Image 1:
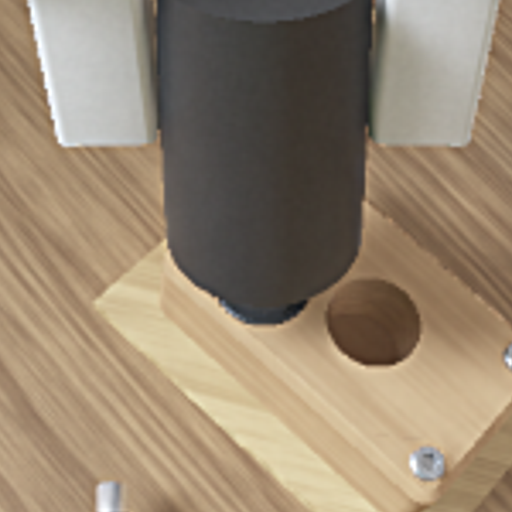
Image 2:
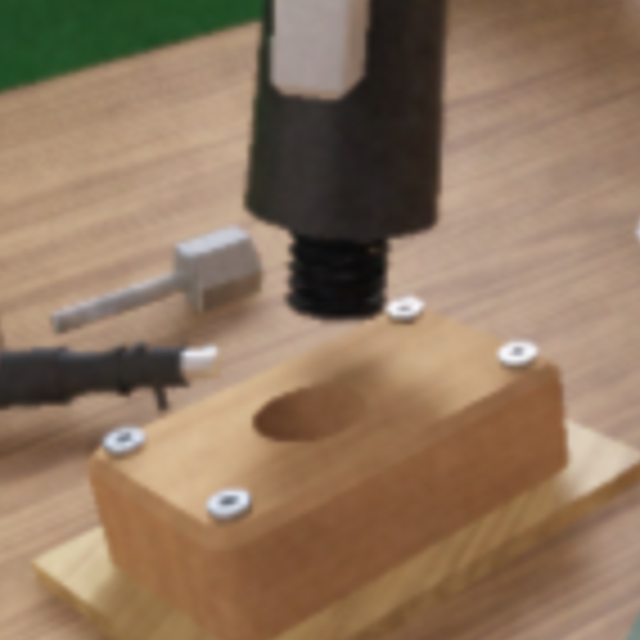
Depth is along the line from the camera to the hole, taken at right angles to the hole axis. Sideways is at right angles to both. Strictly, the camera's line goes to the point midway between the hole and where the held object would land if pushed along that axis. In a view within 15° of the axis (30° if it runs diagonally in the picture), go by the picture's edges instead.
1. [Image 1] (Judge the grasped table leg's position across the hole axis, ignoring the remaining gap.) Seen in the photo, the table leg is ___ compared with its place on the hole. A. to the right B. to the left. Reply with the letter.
B

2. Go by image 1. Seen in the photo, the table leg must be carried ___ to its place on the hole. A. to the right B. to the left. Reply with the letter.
A

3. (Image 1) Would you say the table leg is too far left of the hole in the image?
Yes

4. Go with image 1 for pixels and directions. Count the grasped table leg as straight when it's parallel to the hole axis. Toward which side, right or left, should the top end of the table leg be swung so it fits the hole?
right

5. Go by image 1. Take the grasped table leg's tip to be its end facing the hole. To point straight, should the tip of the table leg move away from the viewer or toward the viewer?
away

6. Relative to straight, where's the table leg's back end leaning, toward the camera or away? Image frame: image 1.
It's leaning away from the camera.

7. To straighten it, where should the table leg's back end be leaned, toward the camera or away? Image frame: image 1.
It should be leaned toward the camera.
